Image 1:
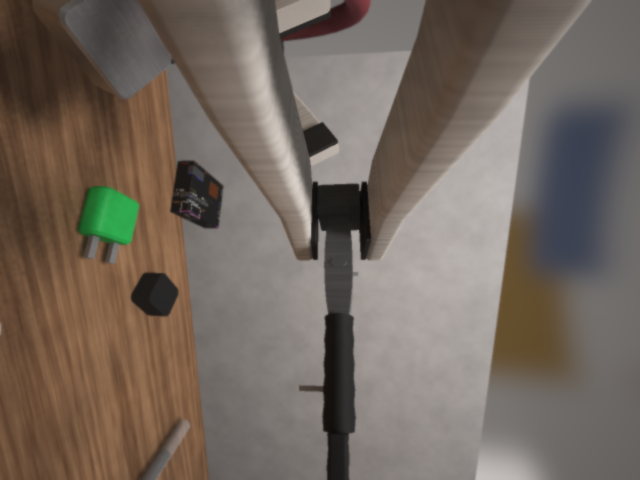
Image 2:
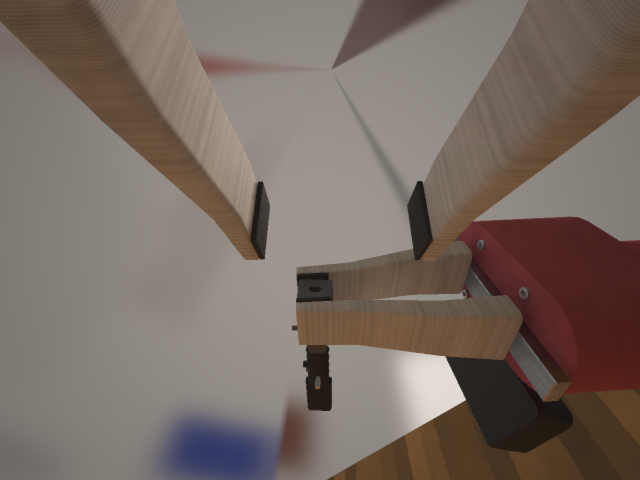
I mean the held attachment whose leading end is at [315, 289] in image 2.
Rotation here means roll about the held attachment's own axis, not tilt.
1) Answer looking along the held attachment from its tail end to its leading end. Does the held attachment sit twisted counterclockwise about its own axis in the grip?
Yes
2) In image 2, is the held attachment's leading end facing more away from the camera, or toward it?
Toward
